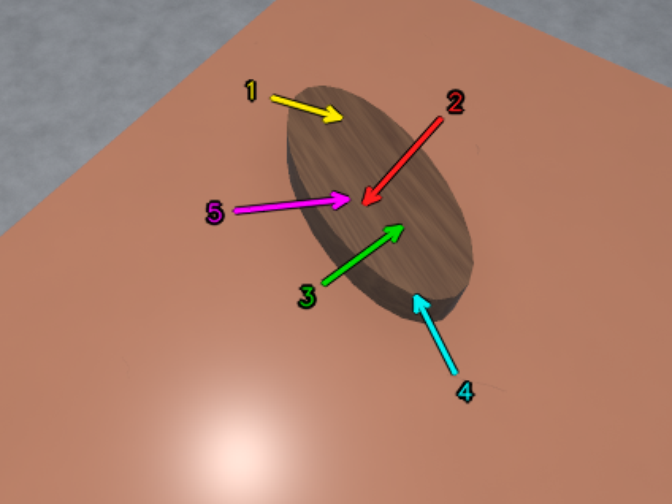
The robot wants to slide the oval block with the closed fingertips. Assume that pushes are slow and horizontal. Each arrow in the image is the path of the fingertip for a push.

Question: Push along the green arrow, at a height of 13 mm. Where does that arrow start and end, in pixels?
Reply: From (324, 283) to (400, 227)

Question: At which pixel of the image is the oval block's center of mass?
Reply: (369, 195)

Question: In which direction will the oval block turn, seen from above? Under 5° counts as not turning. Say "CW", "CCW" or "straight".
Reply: CCW
